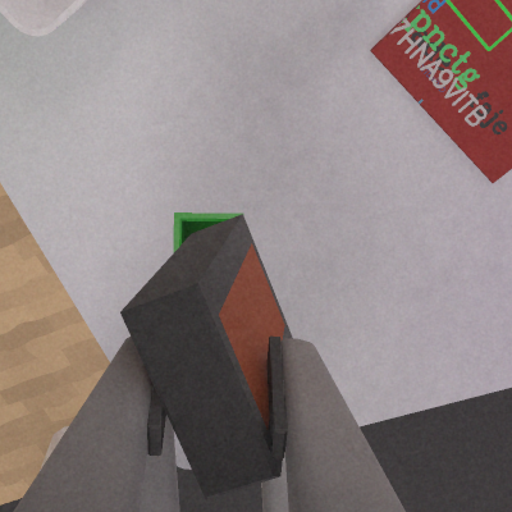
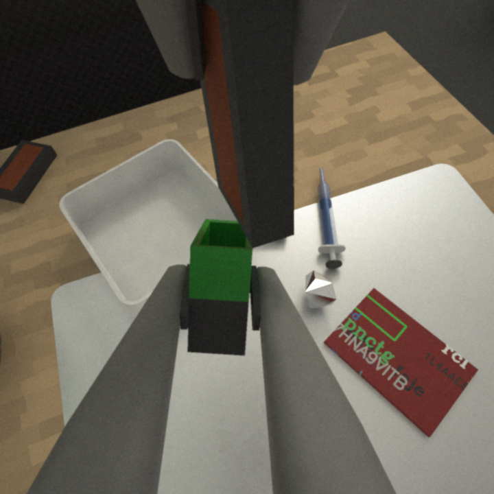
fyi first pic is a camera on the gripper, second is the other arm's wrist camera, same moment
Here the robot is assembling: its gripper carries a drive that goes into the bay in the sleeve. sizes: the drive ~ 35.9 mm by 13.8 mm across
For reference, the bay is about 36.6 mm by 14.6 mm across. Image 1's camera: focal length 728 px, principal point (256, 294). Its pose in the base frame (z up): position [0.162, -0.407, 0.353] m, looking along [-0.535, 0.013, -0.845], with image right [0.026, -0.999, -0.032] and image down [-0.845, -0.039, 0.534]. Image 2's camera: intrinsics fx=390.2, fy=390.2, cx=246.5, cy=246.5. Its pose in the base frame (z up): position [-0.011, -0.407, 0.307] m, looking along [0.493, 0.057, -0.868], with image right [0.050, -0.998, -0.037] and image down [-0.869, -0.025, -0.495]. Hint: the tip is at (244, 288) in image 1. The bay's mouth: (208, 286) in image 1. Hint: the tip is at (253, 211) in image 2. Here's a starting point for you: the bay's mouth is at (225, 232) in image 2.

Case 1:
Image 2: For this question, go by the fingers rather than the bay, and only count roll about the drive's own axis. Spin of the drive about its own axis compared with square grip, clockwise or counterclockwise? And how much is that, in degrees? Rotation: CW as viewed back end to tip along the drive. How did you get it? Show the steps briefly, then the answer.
Across its tip, its midline runs from (236, 216) to (269, 206)
Square in the fingers, that would run from (235, 211) to (270, 210)
So it's rolled about 24° counterclockwise
Answer: Counterclockwise, 24°

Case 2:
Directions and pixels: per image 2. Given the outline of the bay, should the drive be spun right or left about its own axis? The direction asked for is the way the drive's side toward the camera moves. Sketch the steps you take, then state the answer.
Across its tip, its midline runs from (236, 216) to (269, 206)
Matched to the bay, that would run from (235, 212) to (270, 209)
So it's rolled about 21° right
Answer: Left

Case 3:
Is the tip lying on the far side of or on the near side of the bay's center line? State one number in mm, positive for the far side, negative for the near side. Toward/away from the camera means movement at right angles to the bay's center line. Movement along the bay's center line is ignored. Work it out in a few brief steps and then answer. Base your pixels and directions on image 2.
Image 2: tip at (253, 211), bay at (225, 232)
Image 1: tip at (244, 288), bay at (208, 286)
Let g be the gap along the axis, d the offset away from image 2's camera, and s the offset to the right in image 2
s ≈ 9.1 mm
In image 2 it looks 7.7 mm out along the axis: 0.97 g + 0.23 d - 0.01 s = 7.7
In image 1 it looks -0.9 mm out along the axis: 0.23 g + 0.97 d - 0.03 s = -0.9
Solving: g = 8.7 mm, d = -2.7 mm
Answer: -2.7

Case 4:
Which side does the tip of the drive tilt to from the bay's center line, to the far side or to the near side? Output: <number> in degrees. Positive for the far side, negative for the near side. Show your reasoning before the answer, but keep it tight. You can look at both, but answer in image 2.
If it were straight, the drive would be seen about 80° from end-on
It's seen about 52° from end-on
Its back end leans 80 - 52 = 28° to the near side, so its tip points to the far side
Answer: 28

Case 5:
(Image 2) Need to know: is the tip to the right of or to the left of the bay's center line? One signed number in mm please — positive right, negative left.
9.1

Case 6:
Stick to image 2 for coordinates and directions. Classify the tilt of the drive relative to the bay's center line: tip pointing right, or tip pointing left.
Right

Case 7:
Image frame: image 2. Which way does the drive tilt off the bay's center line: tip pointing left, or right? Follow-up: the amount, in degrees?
Right, 9°

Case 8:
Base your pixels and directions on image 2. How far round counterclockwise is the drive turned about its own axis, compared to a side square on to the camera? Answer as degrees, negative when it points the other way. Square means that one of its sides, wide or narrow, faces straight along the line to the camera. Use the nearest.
18

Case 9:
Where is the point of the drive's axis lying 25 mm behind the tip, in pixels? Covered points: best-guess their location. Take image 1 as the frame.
(232, 318)

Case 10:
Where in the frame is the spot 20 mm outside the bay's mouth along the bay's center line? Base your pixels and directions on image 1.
(207, 267)

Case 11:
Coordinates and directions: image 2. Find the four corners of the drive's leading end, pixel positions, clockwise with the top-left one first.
(221, 189), (251, 180), (290, 236), (254, 247)

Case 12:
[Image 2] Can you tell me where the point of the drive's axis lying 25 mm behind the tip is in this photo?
(246, 144)

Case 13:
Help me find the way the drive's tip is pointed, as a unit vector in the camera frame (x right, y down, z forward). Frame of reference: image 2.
[0.09, 0.72, 0.69]

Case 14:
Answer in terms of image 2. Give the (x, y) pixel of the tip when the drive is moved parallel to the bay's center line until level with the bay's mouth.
(251, 235)

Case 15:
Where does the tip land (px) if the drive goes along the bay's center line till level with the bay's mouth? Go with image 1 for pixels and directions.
(243, 296)
